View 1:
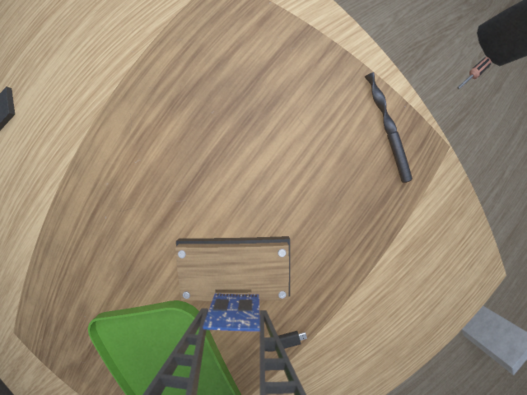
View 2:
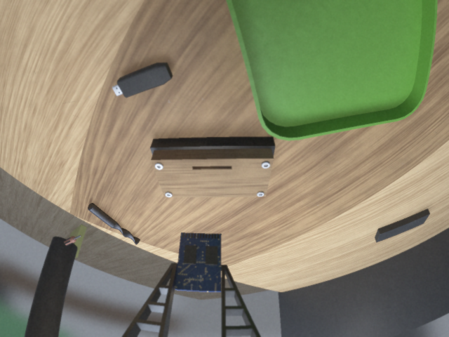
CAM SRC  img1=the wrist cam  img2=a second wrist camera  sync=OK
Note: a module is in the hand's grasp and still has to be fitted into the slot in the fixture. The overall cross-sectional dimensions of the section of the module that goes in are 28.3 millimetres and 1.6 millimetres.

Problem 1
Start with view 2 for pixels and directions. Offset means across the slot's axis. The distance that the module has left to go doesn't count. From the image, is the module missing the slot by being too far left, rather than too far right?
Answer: Yes
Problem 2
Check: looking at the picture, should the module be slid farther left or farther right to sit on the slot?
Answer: Farther right
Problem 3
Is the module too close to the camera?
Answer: No.
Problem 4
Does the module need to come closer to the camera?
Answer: Yes.
